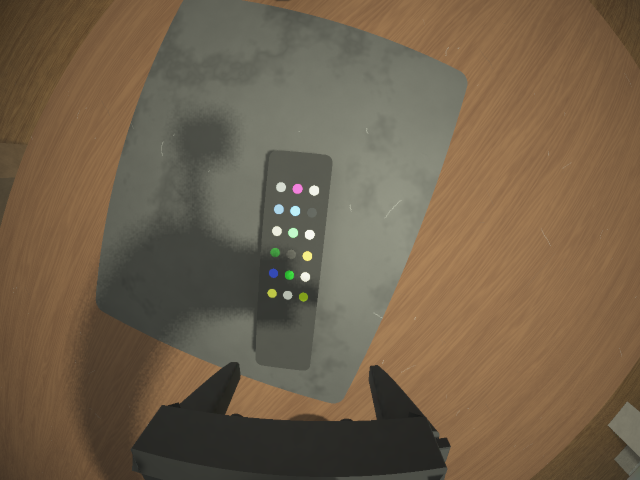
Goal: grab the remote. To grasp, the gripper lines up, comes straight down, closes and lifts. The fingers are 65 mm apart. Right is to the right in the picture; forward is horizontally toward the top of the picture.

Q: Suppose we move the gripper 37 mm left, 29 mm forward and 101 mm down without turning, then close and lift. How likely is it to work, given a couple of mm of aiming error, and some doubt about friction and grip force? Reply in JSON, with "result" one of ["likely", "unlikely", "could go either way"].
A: {"result": "unlikely"}

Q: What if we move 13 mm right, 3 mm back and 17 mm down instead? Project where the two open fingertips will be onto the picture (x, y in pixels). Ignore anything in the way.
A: (269, 358) and (387, 359)
